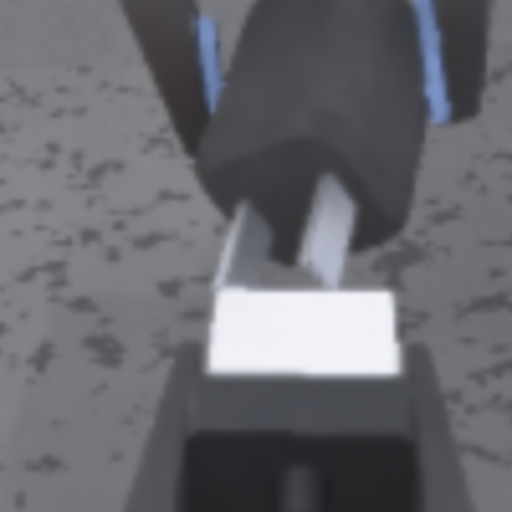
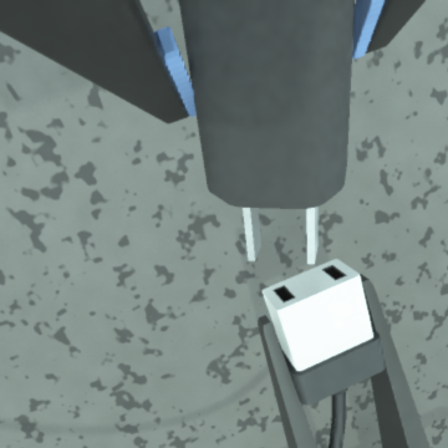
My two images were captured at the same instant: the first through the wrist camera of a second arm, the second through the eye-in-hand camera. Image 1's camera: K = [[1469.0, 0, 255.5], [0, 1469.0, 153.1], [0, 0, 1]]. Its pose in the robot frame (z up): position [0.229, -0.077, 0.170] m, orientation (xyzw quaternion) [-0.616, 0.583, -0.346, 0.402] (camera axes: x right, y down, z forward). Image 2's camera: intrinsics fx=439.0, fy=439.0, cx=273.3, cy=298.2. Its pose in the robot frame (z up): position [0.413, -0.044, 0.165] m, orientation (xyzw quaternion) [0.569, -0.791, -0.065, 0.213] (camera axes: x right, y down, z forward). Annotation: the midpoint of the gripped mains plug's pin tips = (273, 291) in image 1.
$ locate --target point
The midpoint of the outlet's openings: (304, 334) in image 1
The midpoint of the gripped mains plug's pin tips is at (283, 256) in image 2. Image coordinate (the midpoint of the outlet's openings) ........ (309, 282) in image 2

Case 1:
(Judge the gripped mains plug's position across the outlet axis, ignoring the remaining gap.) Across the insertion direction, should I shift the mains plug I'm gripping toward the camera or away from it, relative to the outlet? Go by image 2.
I should shift it away from the camera.
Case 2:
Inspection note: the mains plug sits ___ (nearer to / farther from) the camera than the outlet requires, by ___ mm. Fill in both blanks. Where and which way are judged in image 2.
Nearer to, 1.1 mm
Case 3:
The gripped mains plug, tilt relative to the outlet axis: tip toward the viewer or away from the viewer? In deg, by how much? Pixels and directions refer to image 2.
9° away
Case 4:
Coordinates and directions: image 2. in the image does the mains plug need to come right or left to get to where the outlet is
right
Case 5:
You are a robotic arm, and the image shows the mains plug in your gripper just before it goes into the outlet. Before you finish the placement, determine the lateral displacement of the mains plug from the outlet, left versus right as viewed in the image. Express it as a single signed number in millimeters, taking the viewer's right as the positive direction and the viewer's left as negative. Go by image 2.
-3.8 mm
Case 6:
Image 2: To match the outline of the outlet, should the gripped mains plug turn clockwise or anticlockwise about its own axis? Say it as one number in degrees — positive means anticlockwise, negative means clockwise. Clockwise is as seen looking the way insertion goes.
30
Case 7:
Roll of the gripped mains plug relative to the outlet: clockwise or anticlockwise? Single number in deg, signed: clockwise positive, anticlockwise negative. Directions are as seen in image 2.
30
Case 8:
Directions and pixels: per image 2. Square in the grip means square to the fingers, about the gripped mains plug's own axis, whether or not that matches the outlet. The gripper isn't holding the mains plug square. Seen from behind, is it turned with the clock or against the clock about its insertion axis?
It's turned with the clock.
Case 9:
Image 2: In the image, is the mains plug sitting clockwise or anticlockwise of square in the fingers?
clockwise
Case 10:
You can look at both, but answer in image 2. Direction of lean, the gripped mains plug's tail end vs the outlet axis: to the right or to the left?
Right
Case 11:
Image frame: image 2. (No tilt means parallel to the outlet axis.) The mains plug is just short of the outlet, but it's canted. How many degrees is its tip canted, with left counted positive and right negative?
+12°
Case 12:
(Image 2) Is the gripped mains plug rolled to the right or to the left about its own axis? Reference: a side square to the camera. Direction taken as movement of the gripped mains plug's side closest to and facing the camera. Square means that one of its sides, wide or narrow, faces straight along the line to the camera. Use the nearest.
Left
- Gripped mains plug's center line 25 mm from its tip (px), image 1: (309, 158)
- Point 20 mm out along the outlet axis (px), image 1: (306, 242)
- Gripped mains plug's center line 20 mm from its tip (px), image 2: (279, 165)
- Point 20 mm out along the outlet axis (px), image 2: (285, 200)
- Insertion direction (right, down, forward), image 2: [0.28, 0.84, 0.46]
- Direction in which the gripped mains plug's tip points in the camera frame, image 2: [0.05, 0.80, 0.60]
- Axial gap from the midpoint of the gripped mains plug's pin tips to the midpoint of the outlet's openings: 8.6 mm
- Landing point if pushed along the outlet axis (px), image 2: (293, 289)
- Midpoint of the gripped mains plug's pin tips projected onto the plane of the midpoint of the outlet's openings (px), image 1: (270, 333)
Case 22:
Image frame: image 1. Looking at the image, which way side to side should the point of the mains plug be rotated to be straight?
Right
